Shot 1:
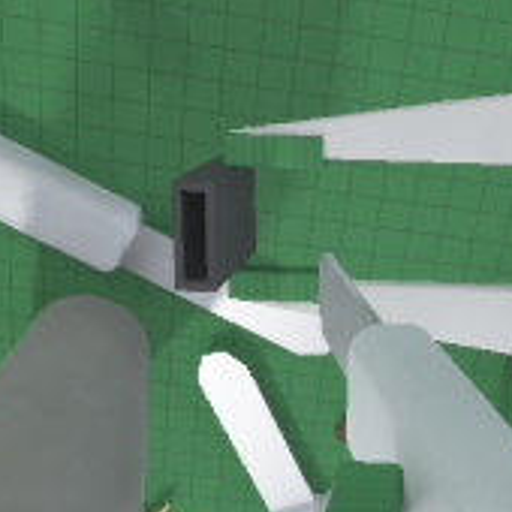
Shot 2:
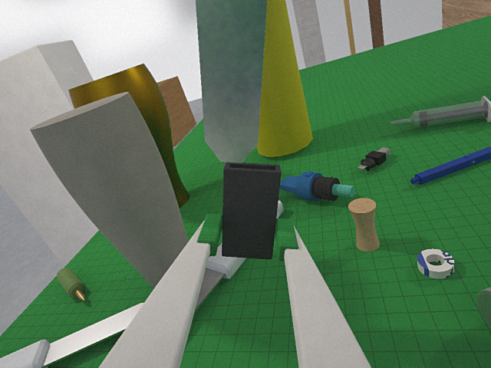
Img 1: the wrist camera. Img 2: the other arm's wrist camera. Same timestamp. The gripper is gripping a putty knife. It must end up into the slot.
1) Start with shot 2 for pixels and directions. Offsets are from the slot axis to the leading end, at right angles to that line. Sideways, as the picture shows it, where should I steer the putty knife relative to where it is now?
Further right
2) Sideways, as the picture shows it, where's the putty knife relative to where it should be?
Too far left
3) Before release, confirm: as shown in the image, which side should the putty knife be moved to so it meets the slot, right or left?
Right
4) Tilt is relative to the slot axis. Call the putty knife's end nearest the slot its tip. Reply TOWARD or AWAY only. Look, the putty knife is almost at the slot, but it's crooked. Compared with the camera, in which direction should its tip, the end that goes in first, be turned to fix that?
TOWARD
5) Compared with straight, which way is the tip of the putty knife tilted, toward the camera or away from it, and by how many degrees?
Away from the camera, 16°
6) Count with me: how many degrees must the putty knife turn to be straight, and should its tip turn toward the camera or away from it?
16 degrees, toward the camera.
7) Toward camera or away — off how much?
29.3 mm toward the camera.
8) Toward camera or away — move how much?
29.3 mm away from the camera.
